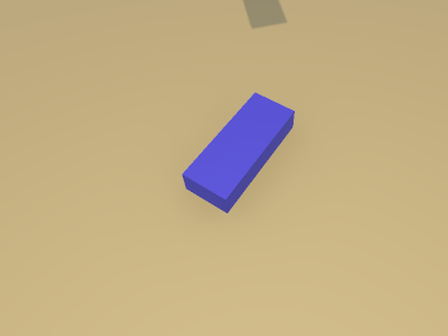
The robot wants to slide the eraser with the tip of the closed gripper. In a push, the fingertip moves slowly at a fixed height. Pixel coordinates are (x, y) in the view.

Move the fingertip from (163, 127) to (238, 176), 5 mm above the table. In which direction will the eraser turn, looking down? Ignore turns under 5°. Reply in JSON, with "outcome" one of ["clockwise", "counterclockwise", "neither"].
{"outcome": "counterclockwise"}
